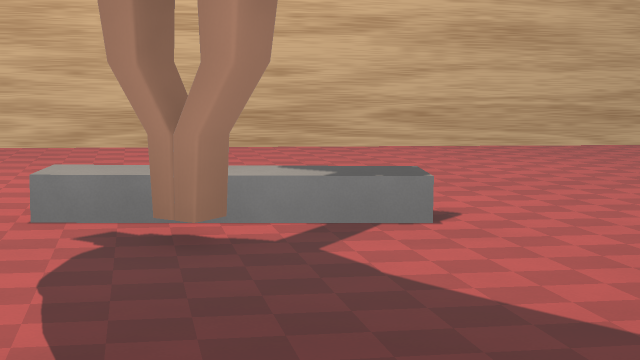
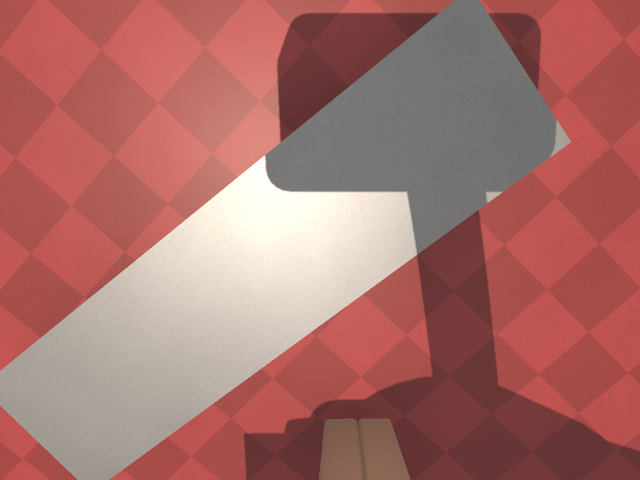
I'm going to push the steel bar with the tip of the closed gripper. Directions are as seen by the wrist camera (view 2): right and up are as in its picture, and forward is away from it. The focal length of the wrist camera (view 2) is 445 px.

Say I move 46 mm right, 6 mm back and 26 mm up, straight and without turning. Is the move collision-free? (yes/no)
yes

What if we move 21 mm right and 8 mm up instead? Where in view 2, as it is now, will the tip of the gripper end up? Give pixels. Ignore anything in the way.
(425, 417)
